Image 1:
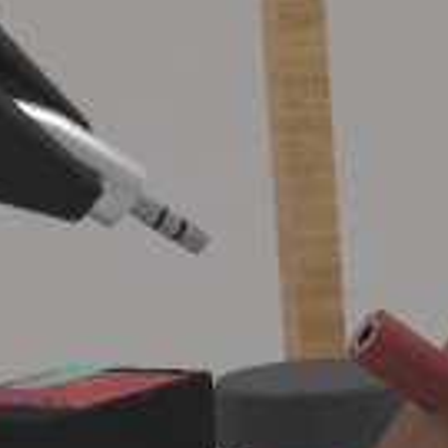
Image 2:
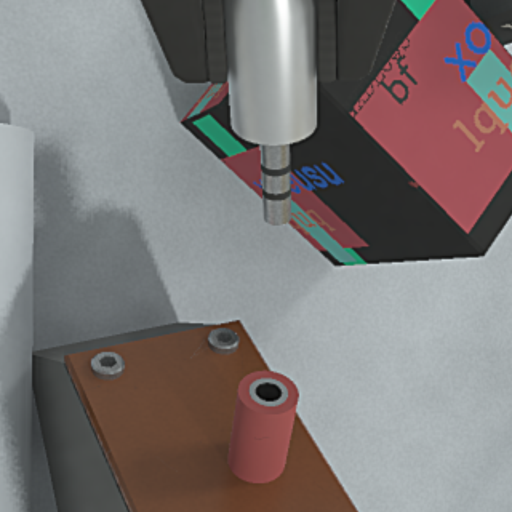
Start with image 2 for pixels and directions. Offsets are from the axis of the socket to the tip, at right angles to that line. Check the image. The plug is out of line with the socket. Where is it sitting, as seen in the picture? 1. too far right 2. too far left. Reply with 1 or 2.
2
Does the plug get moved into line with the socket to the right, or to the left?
right
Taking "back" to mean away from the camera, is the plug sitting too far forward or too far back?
too far back
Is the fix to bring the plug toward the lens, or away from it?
Toward the lens, 2 mm.
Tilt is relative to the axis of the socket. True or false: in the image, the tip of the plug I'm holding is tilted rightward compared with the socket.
True
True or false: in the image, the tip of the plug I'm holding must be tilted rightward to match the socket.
False
